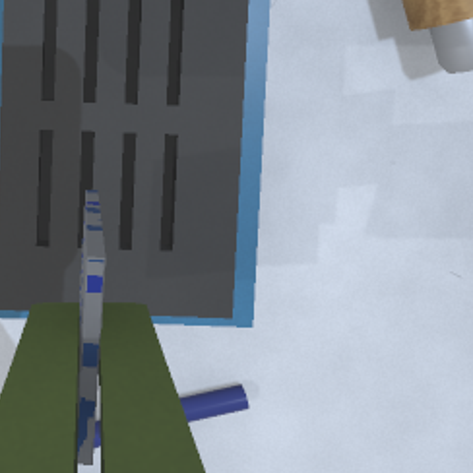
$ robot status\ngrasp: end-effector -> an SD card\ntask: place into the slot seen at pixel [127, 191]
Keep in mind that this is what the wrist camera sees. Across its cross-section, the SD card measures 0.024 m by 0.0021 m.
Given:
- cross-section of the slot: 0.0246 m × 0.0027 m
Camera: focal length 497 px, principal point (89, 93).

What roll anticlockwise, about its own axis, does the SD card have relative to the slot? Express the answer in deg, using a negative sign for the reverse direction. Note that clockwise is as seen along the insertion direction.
-1

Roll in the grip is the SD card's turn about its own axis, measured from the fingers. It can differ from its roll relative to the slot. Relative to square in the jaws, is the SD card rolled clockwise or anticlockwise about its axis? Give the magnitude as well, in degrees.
Clockwise, 3°

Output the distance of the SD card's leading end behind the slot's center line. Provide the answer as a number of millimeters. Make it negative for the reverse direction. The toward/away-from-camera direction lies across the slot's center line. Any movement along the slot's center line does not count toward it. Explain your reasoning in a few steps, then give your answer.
Leading end at (87, 256), slot at (127, 191)
Gap along the axis ≈ 15.9 mm
Pushed straight in, it lands at (87, 228)
Its miss has a component of 31.4 px away from the viewer
Scale that way ≈ 4.75 px/mm
Offset = 31.4 / 4.75 = 6.6 mm
=> 6.6

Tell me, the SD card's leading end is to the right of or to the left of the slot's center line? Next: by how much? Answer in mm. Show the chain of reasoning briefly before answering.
Leading end at (87, 256), slot at (127, 191)
Gap along the axis ≈ 15.9 mm
Pushed straight in, it lands at (87, 228)
Its miss has a component of 44.1 px to the left
Scale that way ≈ 4.8 px/mm
Offset = 44.1 / 4.8 = 9.2 mm
=> Left, 9.2 mm

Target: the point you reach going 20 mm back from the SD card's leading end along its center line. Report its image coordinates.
(88, 311)

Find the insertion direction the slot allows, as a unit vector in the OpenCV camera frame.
[0.00, -0.04, 1.00]

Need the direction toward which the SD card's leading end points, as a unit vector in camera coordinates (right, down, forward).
[-0.01, -0.04, 1.00]

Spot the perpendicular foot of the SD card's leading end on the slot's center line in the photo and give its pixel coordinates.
(134, 213)

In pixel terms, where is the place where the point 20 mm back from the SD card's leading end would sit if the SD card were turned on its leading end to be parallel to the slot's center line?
(87, 311)

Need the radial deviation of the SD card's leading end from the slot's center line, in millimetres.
11.3 mm

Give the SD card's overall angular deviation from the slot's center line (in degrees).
1°
